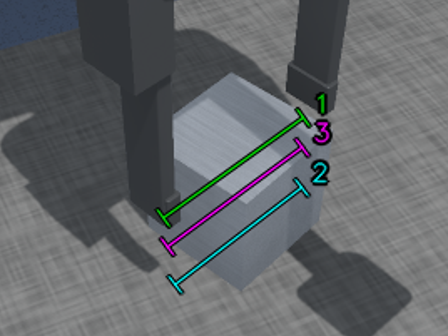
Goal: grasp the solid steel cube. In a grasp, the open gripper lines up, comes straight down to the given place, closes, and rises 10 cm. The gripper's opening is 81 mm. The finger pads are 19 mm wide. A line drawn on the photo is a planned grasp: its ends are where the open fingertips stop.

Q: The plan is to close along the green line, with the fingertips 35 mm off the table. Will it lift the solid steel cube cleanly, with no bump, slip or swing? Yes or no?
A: Yes
